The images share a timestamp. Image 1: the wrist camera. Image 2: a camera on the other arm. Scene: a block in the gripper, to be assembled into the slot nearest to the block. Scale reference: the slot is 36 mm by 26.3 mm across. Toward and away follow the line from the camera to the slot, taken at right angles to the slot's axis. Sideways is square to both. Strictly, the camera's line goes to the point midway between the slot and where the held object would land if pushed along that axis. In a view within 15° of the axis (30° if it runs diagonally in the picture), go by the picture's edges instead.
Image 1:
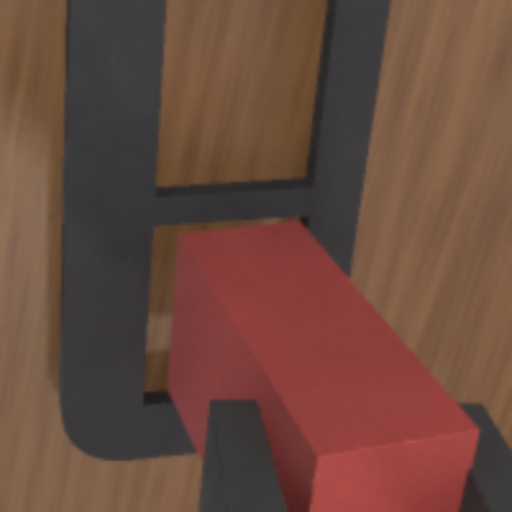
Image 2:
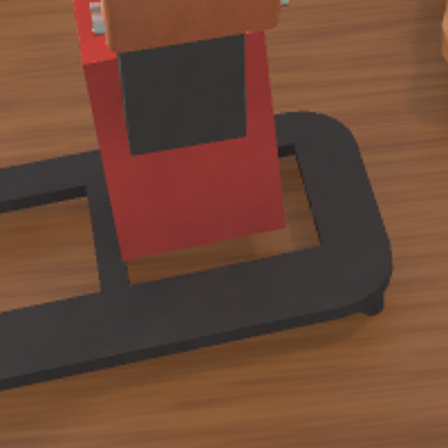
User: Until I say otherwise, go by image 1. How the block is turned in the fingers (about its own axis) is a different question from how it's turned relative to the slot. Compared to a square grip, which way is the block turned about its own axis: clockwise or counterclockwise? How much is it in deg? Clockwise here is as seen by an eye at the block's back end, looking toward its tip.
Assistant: 0 deg

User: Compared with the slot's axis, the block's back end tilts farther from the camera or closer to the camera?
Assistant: farther

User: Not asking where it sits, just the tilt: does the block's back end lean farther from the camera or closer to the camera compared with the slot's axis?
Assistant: farther

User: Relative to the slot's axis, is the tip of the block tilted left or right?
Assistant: left

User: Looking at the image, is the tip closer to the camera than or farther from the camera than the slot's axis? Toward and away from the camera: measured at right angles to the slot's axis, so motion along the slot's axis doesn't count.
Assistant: closer

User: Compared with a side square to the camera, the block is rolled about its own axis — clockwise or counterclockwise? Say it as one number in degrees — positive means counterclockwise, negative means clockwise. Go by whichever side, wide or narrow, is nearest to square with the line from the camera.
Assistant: -31

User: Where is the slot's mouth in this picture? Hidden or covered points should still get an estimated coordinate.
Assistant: [223, 313]

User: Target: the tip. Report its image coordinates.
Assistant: [231, 305]

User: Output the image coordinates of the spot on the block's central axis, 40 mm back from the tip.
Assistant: [352, 496]

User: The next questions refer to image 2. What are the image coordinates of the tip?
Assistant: [196, 205]

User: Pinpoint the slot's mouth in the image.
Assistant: [215, 211]

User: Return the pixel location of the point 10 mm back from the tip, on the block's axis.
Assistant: [190, 167]

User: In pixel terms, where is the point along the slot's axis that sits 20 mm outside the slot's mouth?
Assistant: [204, 139]

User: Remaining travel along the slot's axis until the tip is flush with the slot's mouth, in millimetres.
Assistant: 2 mm

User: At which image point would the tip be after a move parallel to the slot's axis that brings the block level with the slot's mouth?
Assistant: [197, 214]

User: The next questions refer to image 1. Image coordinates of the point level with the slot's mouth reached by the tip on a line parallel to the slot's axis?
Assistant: [226, 296]
